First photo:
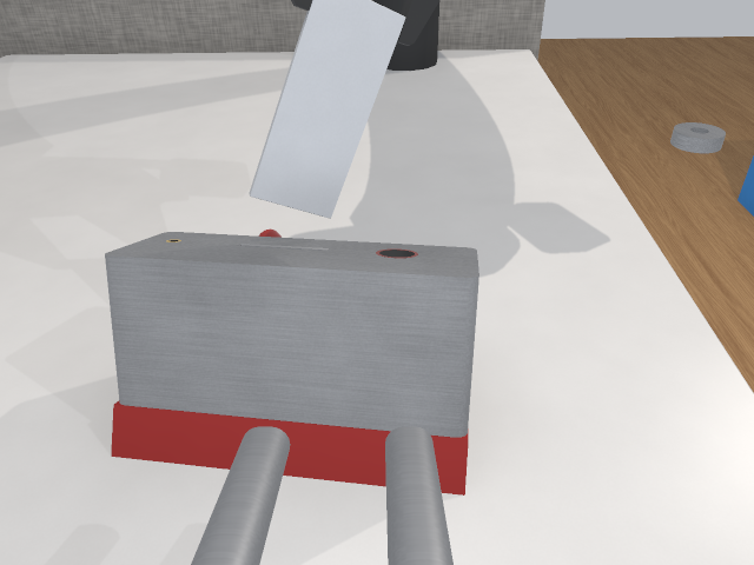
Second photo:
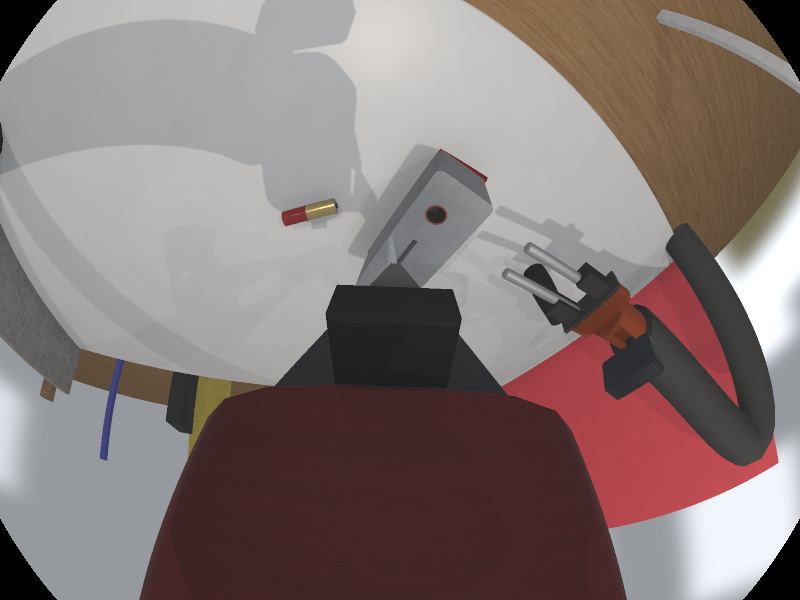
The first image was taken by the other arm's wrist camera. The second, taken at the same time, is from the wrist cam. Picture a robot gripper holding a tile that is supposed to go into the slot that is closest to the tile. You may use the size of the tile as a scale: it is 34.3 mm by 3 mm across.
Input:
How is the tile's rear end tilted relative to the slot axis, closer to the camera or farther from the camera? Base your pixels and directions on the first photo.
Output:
closer
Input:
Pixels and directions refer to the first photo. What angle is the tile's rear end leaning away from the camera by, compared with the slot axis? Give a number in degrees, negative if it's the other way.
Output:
-7.7
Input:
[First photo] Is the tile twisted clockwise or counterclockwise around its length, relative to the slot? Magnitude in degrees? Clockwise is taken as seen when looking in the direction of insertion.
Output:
29.6° counterclockwise
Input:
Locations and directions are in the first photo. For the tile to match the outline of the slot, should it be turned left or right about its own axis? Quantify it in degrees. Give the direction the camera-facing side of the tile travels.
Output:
29.6° left
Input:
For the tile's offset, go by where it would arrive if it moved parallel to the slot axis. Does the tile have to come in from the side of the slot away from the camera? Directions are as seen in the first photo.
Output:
Yes
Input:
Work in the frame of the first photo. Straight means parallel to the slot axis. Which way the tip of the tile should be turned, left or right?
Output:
It should be turned to the right.
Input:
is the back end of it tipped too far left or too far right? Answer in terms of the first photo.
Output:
right
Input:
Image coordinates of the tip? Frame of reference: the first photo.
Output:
[290, 206]
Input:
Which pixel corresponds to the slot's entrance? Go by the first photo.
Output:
[282, 247]
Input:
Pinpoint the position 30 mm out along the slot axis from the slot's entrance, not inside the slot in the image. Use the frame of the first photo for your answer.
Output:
[281, 169]
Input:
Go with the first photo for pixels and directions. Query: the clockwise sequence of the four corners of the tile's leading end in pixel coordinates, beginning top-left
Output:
[248, 194], [328, 216], [330, 218], [249, 196]
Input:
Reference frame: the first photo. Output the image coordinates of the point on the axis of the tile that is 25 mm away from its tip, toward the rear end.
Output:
[311, 147]
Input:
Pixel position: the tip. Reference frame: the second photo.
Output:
[390, 259]
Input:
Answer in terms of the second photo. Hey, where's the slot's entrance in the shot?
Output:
[403, 255]
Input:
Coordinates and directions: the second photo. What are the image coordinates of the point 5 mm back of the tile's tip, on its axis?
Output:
[390, 261]
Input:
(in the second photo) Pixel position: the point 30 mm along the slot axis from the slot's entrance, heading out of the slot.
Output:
[398, 279]
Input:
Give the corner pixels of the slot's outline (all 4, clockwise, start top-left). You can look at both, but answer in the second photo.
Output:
[413, 239], [417, 242], [394, 270], [390, 268]
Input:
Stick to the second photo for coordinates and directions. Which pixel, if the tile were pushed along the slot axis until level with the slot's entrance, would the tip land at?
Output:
[393, 248]
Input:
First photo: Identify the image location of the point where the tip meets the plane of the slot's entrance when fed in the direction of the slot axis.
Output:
[291, 242]
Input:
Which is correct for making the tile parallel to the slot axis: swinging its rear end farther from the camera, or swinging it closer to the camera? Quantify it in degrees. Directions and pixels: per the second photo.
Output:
18.9° farther
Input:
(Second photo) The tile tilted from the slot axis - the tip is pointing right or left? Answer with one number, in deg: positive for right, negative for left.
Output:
-7.9
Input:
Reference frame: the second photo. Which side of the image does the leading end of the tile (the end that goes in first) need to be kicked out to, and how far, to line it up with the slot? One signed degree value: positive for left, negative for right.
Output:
-7.9°
